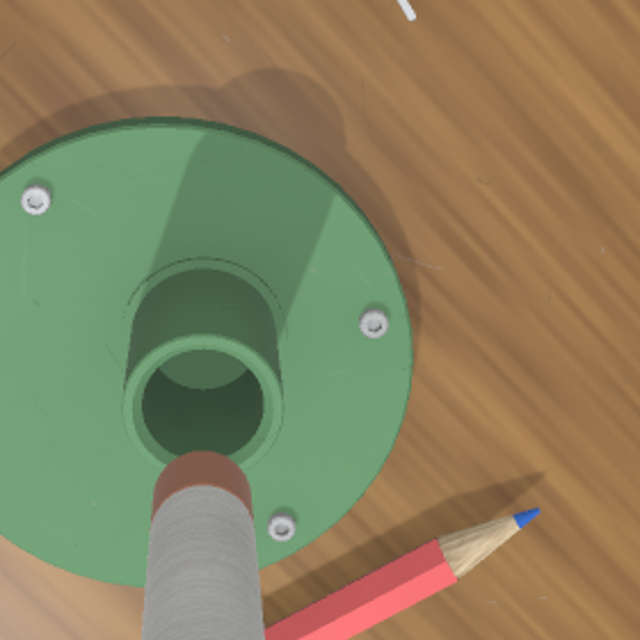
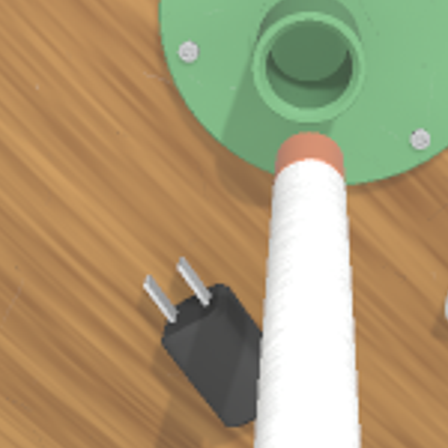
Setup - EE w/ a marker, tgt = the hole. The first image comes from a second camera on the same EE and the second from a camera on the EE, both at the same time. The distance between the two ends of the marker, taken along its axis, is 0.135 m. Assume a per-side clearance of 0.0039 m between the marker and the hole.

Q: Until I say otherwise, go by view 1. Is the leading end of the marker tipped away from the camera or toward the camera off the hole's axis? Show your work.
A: If it were straight, the marker would be seen about 31° from end-on
It's seen about 23° from end-on
Its back end leans 31 - 23 = 8° toward the camera, so its leading end points away from the camera
Answer: Away
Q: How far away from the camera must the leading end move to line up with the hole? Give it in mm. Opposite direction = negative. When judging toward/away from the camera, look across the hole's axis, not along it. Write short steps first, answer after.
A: View 1: leading end at (202, 495), hole at (203, 410)
View 2: leading end at (309, 160), hole at (309, 69)
Let g be the gap along the axis, d the offset away from view 1's camera, and s the offset to the right in view 1
s ≈ 0.0 mm
In view 1 it looks 12.3 mm out along the axis: 0.47 g + 0.88 d = 12.3
In view 2 it looks 19.5 mm out along the axis: 0.25 g - 0.97 d - 0.02 s = 19.5
Solving: g = 43.0 mm, d = -9.0 mm
Answer: 9.0
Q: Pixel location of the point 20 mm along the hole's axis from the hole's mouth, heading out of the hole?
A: (202, 468)
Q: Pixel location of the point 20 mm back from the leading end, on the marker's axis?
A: (202, 558)
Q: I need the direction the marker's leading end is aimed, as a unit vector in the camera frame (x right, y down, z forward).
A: [-0.04, -0.08, 1.00]
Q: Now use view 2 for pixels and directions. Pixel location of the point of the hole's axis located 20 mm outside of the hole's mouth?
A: (309, 90)
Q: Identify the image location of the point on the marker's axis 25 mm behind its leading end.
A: (309, 222)
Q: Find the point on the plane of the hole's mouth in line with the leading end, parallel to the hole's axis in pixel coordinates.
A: (308, 103)
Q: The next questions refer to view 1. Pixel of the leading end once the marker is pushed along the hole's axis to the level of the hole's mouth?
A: (203, 364)
